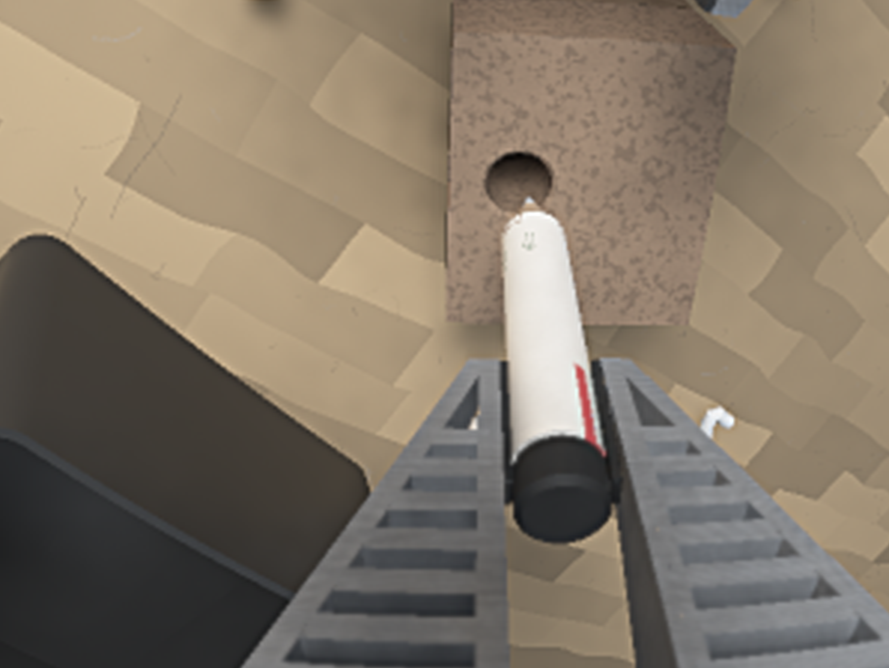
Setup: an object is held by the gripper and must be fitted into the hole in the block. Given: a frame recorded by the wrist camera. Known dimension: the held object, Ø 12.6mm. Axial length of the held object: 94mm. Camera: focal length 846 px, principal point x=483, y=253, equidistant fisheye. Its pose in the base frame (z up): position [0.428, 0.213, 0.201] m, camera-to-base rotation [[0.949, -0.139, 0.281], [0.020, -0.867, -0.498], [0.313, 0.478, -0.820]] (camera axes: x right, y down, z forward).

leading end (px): x=528, y=201
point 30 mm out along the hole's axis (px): x=529, y=250
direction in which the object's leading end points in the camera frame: [0.00, -0.47, 0.88]
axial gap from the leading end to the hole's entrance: 7.9 mm
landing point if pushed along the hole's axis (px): x=526, y=185

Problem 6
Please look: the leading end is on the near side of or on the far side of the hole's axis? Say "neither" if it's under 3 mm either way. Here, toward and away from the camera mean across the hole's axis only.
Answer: neither

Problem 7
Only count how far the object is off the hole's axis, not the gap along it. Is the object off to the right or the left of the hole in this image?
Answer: The right

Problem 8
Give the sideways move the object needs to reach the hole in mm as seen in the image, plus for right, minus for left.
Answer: -1.6 mm

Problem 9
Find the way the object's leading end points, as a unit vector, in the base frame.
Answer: [0.31, -0.04, -0.95]

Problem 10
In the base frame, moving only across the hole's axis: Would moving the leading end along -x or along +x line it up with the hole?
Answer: -x

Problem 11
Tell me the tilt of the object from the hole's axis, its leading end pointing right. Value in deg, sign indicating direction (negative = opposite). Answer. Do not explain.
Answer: 1

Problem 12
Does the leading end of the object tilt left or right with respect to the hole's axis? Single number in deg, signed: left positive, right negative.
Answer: -1

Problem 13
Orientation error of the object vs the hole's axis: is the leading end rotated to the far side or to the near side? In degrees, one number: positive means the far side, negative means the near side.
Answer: 2

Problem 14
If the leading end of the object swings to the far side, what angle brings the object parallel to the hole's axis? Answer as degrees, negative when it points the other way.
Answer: -2

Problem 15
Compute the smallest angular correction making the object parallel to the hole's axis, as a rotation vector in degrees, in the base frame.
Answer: [2, 2, 0]
